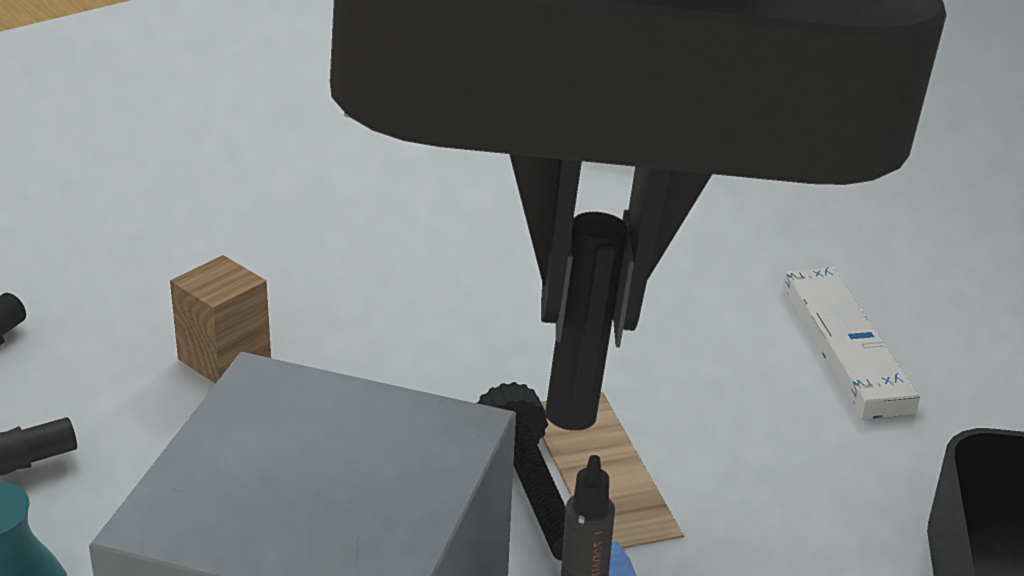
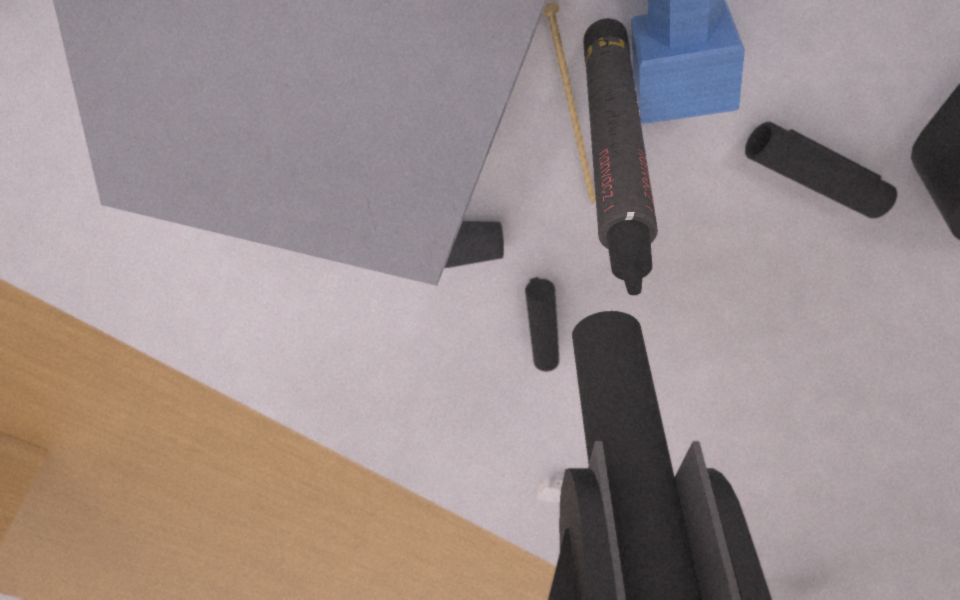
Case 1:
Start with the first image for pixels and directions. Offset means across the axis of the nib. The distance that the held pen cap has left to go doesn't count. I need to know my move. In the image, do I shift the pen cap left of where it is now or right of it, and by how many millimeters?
Right of it, 6.5 mm
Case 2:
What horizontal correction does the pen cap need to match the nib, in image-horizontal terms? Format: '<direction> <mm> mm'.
right 6.5 mm
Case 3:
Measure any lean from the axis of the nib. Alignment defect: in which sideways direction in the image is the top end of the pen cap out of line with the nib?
Right
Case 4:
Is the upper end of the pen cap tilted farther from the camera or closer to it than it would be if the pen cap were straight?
farther
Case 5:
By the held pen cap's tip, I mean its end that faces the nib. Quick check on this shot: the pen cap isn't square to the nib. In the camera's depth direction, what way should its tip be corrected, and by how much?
Away from the camera, 3°
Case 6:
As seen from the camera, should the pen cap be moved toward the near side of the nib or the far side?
near
